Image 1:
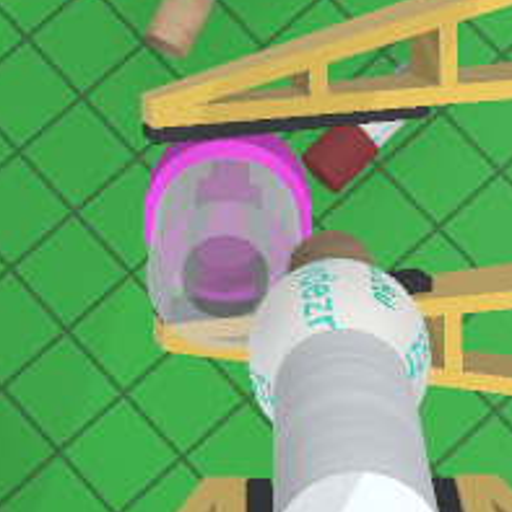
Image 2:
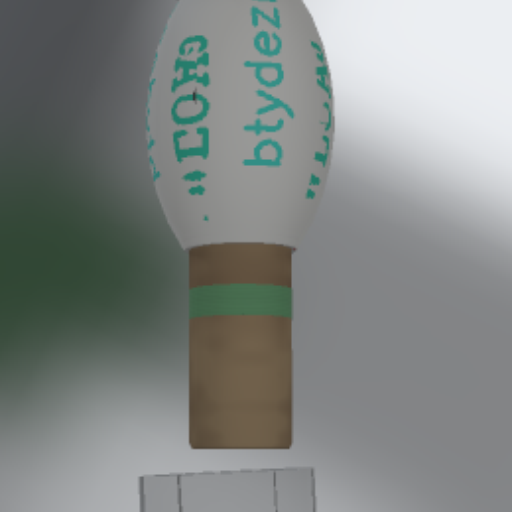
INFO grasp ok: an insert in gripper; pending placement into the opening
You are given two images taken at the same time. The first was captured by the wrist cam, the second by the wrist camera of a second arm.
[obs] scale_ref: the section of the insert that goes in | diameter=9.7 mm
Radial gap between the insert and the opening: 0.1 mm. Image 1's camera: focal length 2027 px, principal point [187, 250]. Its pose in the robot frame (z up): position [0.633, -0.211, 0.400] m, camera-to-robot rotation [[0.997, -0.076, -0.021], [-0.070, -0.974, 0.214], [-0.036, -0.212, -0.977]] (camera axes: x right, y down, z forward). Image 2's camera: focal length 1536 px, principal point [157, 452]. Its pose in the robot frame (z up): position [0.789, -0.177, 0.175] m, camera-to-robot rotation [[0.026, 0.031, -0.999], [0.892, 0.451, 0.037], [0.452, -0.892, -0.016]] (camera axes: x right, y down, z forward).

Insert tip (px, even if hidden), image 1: [330, 270]
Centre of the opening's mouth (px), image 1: [225, 276]
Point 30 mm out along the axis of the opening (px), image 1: [222, 371]
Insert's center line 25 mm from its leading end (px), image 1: [337, 336]
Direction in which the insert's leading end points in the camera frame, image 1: [0.04, -0.25, 0.97]
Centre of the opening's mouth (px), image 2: [226, 472]
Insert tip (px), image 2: [240, 448]
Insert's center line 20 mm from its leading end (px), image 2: [240, 237]
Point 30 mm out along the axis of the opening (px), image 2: [210, 178]
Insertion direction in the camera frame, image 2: [0.05, 1.00, 0.00]
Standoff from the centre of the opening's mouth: 2 mm
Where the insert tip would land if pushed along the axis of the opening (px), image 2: [241, 473]
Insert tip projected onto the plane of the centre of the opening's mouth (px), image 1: [329, 264]

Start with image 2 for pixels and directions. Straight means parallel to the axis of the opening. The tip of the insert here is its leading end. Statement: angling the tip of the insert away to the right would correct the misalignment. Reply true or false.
true

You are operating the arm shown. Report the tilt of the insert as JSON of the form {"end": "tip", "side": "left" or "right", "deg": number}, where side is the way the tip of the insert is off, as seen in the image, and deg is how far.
{"end": "tip", "side": "left", "deg": 3}

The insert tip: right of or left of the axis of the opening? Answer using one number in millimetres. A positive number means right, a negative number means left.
2

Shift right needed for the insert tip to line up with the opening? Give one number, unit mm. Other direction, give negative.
-2

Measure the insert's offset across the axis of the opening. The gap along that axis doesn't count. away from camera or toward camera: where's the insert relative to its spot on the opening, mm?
toward camera, 12 mm

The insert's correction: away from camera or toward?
Away from the camera.

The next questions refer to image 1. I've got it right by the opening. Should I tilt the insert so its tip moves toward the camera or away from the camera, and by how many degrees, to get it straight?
Tip toward the camera, 3°
